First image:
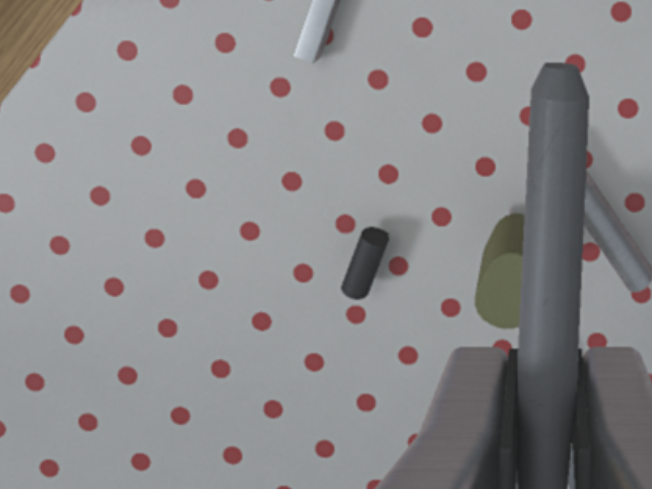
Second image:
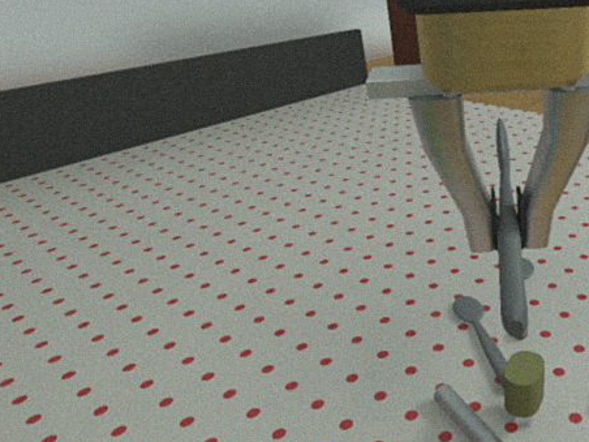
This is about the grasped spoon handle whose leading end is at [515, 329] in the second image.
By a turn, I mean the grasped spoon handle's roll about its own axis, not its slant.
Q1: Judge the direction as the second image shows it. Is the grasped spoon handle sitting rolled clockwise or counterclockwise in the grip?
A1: counterclockwise
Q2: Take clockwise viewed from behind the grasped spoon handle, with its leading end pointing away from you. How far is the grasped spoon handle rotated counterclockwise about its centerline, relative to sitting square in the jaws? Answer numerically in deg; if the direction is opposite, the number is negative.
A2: -5
